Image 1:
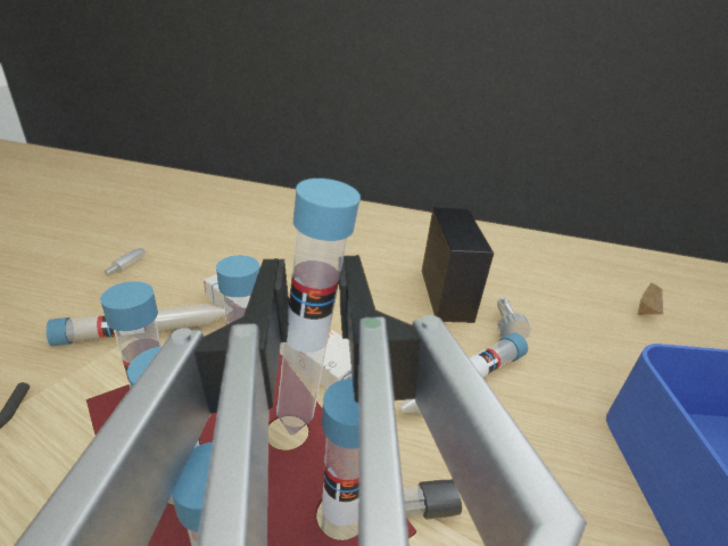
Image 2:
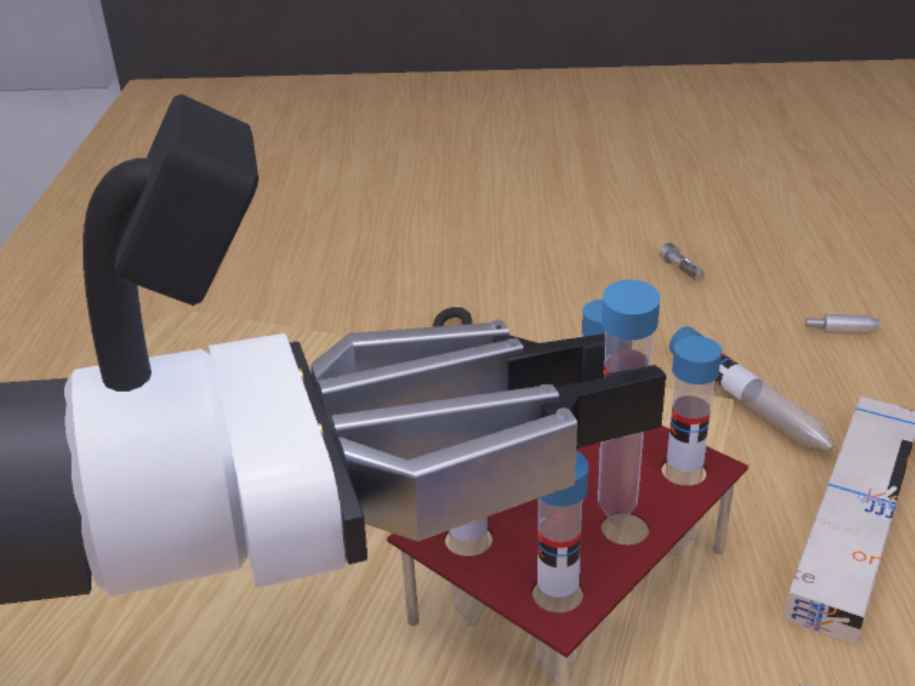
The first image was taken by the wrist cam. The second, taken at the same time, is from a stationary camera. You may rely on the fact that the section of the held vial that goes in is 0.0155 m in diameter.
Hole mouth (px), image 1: [287, 430]
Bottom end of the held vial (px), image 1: [292, 431]
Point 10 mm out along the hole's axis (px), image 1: [287, 415]
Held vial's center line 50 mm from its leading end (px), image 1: [304, 349]
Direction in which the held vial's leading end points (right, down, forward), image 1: [-0.18, 0.81, 0.56]
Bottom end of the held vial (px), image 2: [616, 522]
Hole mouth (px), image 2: [625, 526]
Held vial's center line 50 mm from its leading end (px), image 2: [622, 434]
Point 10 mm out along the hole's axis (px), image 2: [626, 508]
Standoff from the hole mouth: 7 mm
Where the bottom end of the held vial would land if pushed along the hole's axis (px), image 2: [615, 534]
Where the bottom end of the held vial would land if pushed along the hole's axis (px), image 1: [292, 441]
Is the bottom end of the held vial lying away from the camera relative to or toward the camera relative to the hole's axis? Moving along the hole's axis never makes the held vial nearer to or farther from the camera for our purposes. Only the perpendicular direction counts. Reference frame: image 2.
Toward
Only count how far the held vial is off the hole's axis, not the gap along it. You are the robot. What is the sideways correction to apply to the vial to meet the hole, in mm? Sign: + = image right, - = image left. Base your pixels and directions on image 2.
+4 mm
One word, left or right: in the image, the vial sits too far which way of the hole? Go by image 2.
left
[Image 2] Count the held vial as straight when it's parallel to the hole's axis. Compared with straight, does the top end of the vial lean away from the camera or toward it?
toward
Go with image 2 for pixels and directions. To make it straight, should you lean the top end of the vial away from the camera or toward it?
away
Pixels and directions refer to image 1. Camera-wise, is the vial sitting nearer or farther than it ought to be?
nearer
